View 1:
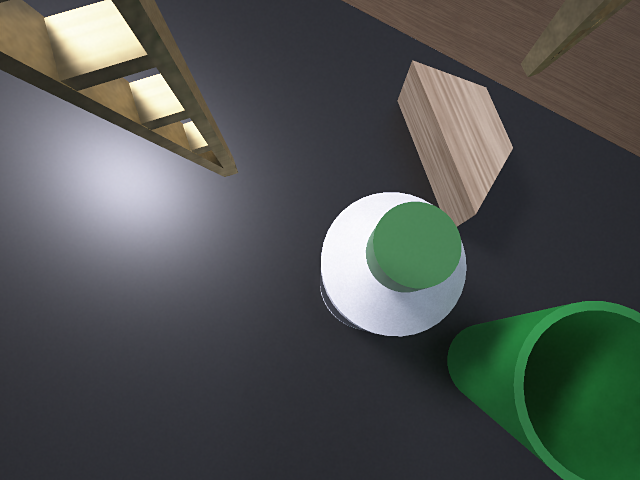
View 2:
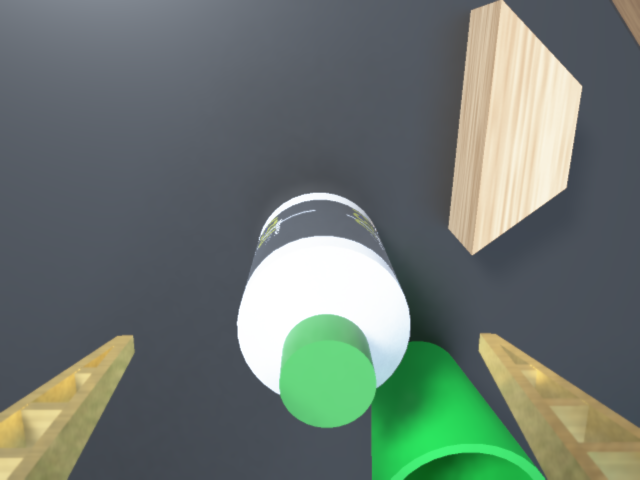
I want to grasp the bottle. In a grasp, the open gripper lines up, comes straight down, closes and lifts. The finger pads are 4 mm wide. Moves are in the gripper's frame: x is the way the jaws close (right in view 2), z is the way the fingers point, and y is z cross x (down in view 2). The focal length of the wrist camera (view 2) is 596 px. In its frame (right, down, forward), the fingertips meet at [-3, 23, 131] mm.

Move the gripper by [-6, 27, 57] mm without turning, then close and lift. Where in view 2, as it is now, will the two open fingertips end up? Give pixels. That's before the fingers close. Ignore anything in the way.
[170, 342] and [405, 341]

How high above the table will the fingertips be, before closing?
103 mm

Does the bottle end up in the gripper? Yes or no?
Yes

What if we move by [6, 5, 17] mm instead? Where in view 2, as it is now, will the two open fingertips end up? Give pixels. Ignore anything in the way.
[176, 332] and [481, 331]

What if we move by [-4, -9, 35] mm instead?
[153, 256] and [433, 256]

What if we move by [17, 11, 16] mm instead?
[224, 357] and [525, 355]

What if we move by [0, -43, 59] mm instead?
[177, 120] and [435, 120]

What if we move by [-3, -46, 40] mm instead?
[151, 115] and [441, 116]

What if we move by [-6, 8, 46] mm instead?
[157, 299] and [413, 298]

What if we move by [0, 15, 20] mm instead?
[160, 363] and [453, 361]
